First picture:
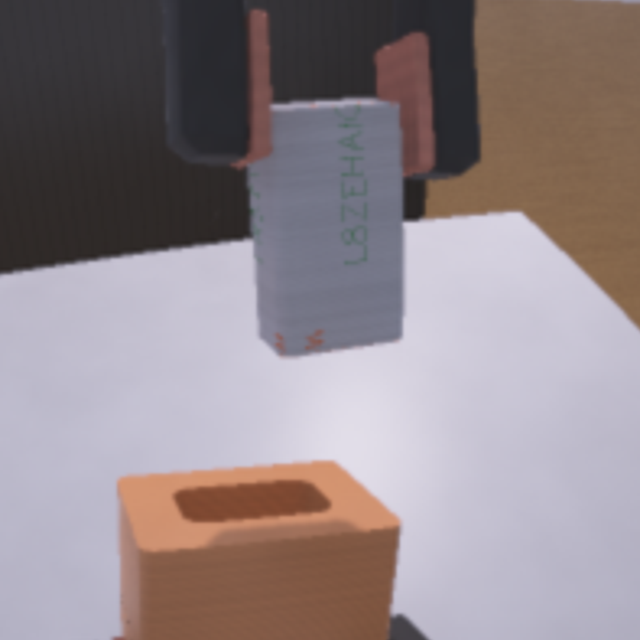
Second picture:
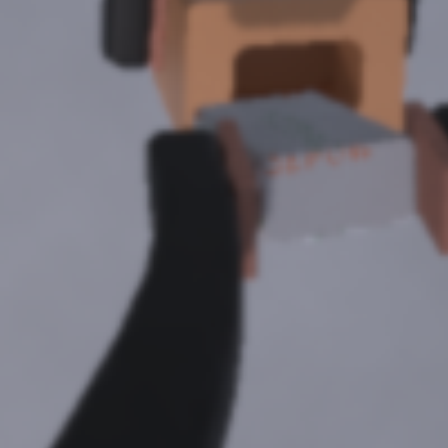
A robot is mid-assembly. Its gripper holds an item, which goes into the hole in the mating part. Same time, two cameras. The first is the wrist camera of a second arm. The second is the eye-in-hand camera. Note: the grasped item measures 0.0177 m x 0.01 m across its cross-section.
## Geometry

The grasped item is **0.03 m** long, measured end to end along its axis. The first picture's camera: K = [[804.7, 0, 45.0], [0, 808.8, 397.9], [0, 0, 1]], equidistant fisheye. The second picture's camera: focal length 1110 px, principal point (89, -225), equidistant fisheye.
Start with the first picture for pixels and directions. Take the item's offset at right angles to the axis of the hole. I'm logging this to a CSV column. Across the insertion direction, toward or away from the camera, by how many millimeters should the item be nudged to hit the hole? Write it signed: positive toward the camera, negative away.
3.4
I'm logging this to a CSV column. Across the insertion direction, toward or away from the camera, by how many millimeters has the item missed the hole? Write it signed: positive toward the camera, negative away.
-3.4
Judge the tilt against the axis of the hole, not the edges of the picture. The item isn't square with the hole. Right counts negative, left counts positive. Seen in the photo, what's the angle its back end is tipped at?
2°
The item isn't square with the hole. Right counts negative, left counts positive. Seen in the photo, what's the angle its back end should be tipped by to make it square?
-2°
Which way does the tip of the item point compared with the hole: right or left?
Right
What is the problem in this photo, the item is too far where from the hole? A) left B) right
B
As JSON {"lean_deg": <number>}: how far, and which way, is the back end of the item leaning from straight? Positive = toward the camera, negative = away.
{"lean_deg": 9}
